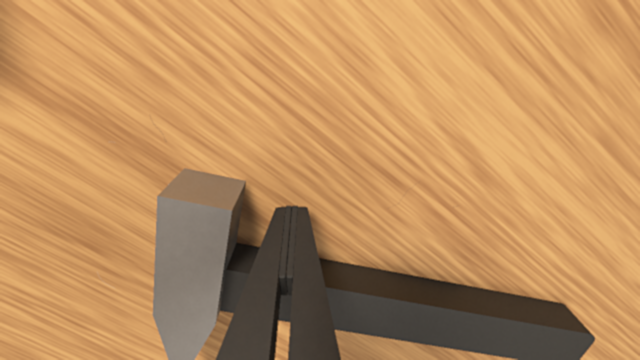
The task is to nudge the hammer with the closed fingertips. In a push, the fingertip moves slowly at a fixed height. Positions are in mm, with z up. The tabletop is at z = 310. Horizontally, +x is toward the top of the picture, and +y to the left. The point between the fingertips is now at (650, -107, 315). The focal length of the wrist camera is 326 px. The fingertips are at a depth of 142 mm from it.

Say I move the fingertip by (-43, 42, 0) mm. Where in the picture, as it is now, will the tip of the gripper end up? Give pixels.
(210, 291)

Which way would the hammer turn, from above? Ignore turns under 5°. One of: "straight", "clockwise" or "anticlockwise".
clockwise
